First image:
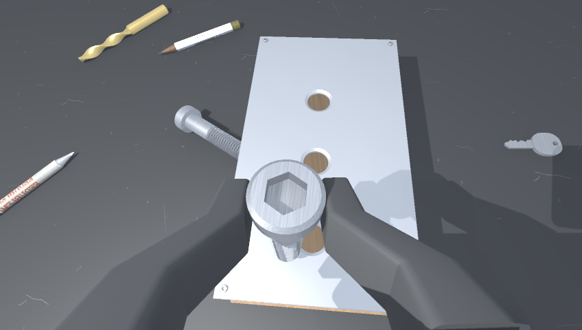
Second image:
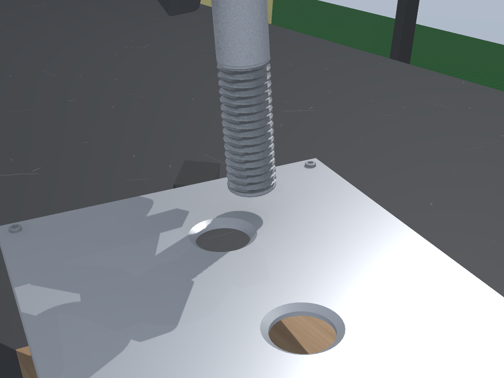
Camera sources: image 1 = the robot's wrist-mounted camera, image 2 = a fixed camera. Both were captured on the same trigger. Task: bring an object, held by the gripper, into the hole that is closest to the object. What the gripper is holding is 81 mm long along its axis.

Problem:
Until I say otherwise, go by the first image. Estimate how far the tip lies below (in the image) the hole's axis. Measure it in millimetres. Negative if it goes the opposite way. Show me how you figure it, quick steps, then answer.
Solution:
Tip at (286, 247), hole at (312, 237)
Gap along the axis ≈ 9.5 mm
Pushed straight in, it lands at (287, 250)
Its miss has a component of 12.7 px down in the image
Scale that way ≈ 1.71 px/mm
Offset = 12.7 / 1.71 = 7.4 mm
Final answer: 7.4
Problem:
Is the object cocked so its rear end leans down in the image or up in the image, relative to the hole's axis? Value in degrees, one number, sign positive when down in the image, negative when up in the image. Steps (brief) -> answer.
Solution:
Tip at (286, 247)
50 mm back along its center line: (286, 222)
If it were straight, that would be at (279, 224)
The difference has a component of 2.4 px up in the image
At about 2.45 px/mm, that's 2.4 / 2.45 = 1.0 mm
Its rear end leans asin(1.0 / 50) = 1° that way, so its tip points down in the image
Final answer: -1
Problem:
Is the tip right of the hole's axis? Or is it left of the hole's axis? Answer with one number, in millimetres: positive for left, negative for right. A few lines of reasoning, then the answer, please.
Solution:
Tip at (286, 247), hole at (312, 237)
Gap along the axis ≈ 9.5 mm
Pushed straight in, it lands at (287, 250)
Its miss has a component of 24.6 px left
Scale that way ≈ 1.68 px/mm
Offset = 24.6 / 1.68 = 14.6 mm
Final answer: 14.6
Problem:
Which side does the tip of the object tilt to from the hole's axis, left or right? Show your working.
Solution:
Tip at (286, 247)
50 mm back along its center line: (286, 222)
If it were straight, that would be at (279, 224)
The difference has a component of 6.8 px right
At about 2.48 px/mm, that's 6.8 / 2.48 = 2.7 mm
Its rear end leans asin(2.7 / 50) = 3° that way, so its tip points left
Final answer: Left
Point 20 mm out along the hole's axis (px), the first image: (313, 229)
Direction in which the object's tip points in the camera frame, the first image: [-0.02, 0.45, 0.89]
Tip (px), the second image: (252, 185)
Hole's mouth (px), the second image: (222, 233)
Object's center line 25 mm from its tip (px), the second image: (247, 113)
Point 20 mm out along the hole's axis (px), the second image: (220, 175)
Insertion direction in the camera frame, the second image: [0.02, 0.89, 0.45]
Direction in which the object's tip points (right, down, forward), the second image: [0.06, 0.87, 0.48]
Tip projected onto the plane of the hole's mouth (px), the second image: (252, 212)
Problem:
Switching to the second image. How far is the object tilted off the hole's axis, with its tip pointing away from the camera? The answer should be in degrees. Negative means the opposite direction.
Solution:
2
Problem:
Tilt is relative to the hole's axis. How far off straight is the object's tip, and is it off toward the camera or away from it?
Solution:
2°, away from the camera
